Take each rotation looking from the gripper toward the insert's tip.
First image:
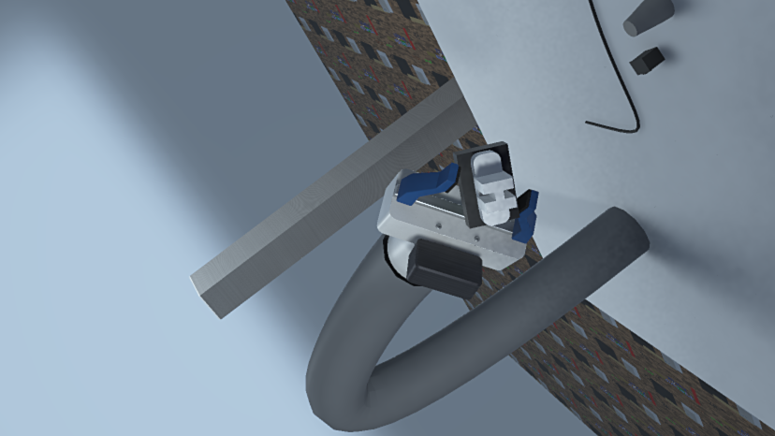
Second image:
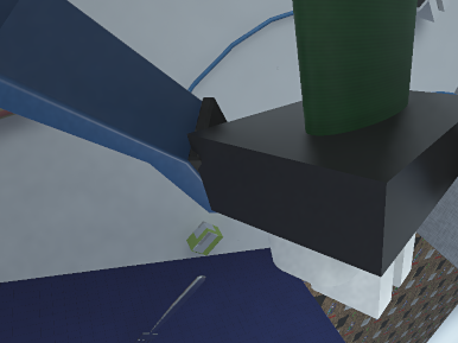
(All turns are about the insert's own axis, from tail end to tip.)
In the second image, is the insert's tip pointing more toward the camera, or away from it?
away
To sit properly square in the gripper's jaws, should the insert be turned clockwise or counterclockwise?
counterclockwise
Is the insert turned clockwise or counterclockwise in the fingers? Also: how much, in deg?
clockwise, 31°
